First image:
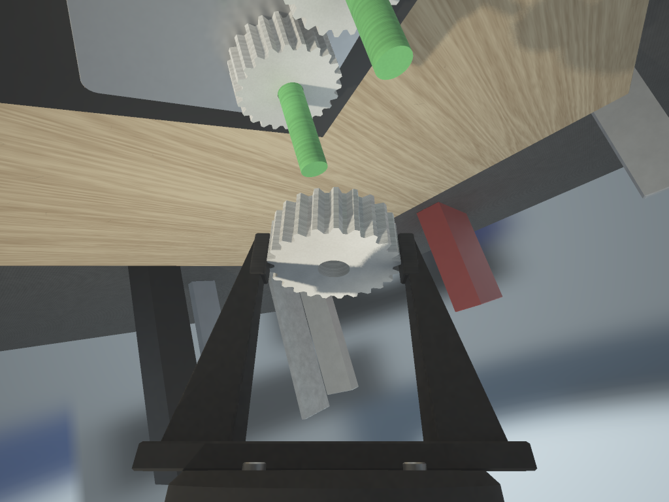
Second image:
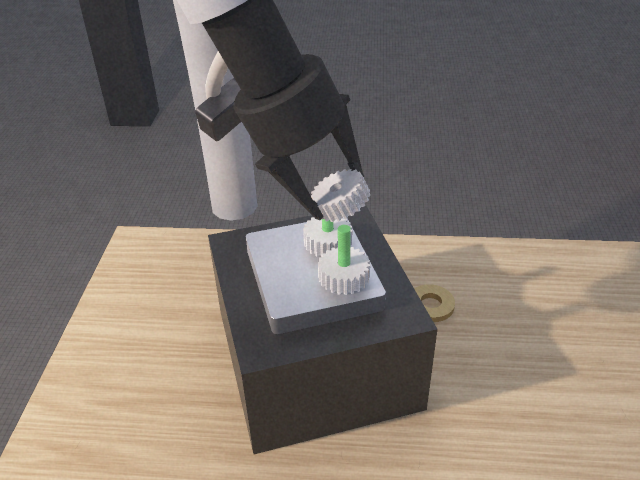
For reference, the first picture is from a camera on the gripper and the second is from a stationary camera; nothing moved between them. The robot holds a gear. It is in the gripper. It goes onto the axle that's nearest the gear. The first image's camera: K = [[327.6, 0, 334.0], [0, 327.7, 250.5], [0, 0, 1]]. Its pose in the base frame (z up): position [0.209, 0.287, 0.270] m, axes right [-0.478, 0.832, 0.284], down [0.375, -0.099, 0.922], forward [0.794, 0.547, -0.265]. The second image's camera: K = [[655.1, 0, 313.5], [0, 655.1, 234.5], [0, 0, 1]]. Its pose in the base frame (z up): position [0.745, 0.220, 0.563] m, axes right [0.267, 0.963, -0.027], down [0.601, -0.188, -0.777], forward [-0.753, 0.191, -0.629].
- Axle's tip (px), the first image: (314, 169)
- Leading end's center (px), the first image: (333, 231)
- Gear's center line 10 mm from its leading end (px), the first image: (333, 252)
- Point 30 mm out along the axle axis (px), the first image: (334, 234)
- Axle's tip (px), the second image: (344, 228)
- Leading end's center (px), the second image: (344, 202)
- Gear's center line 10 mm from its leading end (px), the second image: (339, 194)
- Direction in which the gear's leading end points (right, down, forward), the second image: [0.44, 0.72, 0.55]
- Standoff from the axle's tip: 28.6 mm
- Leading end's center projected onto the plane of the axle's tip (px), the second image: (344, 228)
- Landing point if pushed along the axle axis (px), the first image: (314, 169)
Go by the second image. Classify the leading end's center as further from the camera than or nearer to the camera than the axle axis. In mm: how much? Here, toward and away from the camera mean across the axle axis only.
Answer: 0.0 mm
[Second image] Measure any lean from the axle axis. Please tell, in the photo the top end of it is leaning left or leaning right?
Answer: left
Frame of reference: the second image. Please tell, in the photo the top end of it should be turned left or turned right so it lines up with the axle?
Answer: right
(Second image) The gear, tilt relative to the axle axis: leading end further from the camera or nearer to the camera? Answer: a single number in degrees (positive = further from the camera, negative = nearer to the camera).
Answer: -1
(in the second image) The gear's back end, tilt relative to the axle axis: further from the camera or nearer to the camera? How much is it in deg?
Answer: 1° further
